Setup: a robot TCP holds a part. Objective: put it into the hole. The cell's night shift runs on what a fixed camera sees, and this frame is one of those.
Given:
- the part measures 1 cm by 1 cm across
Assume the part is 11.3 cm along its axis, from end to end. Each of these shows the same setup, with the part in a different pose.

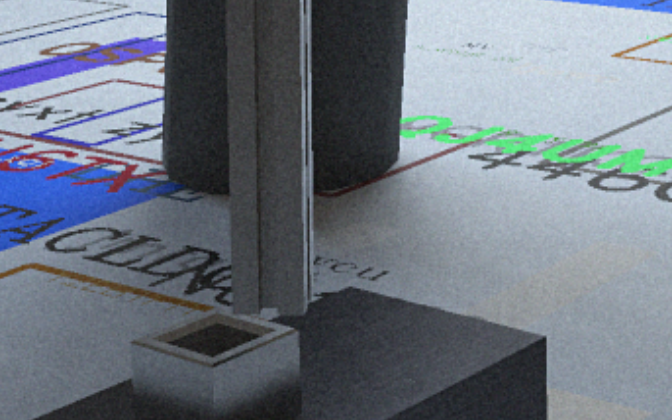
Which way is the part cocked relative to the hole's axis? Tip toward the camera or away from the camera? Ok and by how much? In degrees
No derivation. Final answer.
toward, 2°
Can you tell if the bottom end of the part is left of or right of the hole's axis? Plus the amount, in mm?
right, 8.5 mm

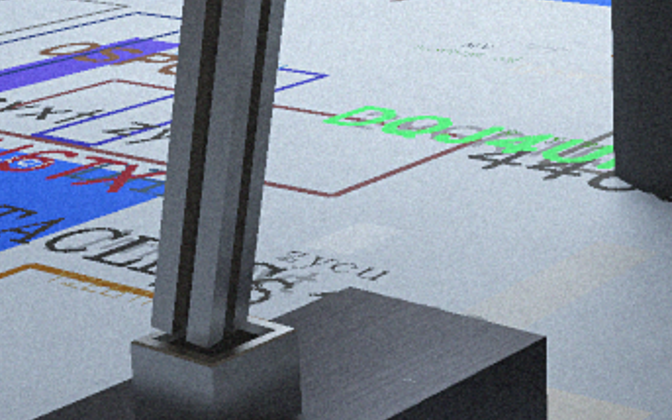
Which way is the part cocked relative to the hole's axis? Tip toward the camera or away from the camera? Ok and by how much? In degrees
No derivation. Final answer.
away, 8°
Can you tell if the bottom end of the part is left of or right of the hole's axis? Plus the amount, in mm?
left, 2.1 mm
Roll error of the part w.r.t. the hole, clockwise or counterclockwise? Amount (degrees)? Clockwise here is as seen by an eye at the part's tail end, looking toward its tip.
counterclockwise, 12°

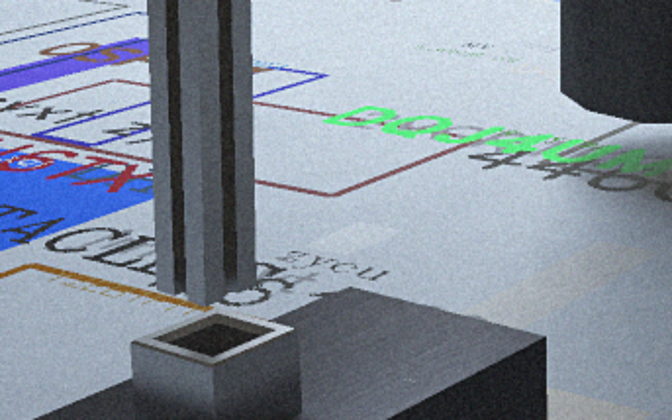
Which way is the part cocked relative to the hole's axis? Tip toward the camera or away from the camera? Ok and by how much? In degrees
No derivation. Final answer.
away, 3°
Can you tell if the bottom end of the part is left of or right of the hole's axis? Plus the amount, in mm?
left, 0.8 mm
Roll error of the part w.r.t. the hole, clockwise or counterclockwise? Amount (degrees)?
0°

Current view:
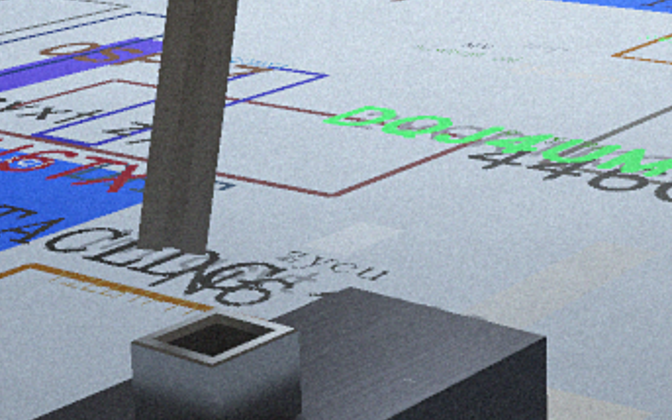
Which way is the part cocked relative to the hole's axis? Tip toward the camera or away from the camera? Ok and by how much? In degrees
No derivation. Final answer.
toward, 6°
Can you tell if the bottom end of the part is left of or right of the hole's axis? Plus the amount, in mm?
left, 5.4 mm

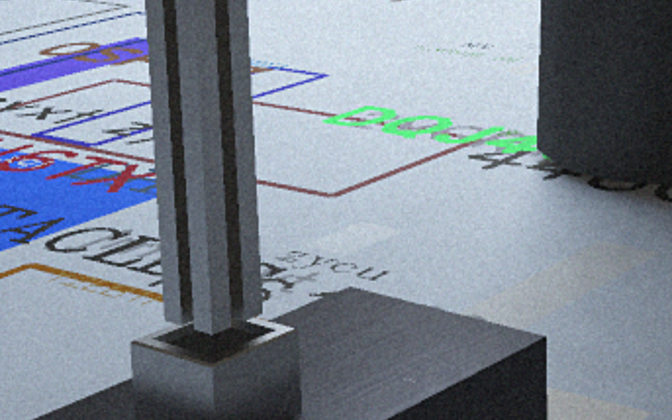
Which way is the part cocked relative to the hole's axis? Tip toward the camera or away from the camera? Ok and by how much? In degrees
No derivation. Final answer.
0°
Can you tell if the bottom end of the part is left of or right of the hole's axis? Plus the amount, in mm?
0.0 mm
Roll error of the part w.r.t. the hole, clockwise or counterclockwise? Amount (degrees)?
0°

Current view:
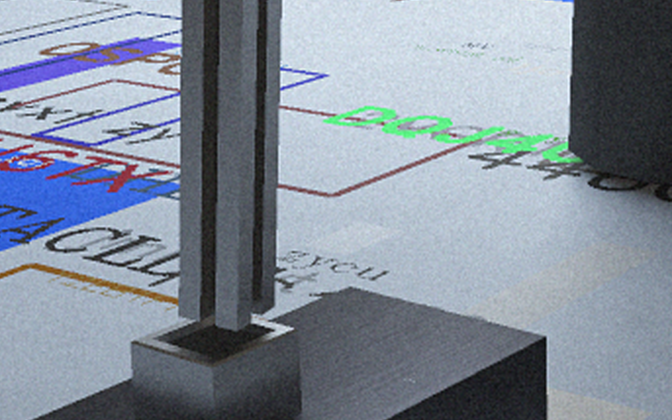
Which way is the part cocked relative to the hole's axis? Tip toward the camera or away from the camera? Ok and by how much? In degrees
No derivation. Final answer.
away, 4°
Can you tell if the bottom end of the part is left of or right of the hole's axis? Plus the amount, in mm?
right, 2.0 mm
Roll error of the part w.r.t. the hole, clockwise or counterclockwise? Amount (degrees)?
counterclockwise, 13°

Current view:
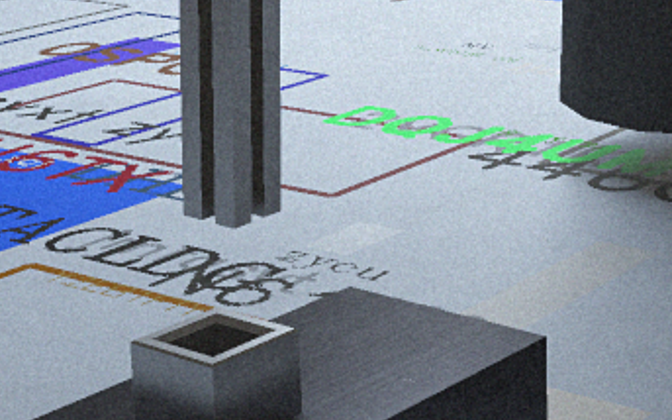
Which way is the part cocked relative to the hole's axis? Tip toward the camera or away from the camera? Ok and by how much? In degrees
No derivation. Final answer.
away, 2°
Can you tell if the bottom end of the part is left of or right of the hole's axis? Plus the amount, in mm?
right, 3.5 mm
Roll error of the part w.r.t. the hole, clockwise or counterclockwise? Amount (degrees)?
counterclockwise, 3°

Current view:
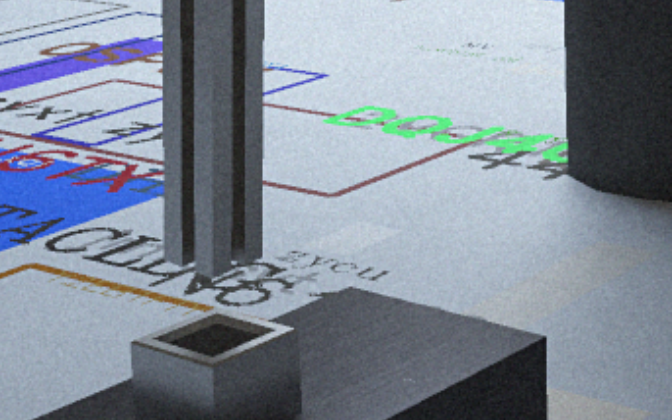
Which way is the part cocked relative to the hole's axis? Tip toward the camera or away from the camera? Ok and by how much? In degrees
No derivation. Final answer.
away, 5°
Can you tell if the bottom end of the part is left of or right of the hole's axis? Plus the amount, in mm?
right, 0.4 mm
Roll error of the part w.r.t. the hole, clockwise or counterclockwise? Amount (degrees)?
counterclockwise, 1°
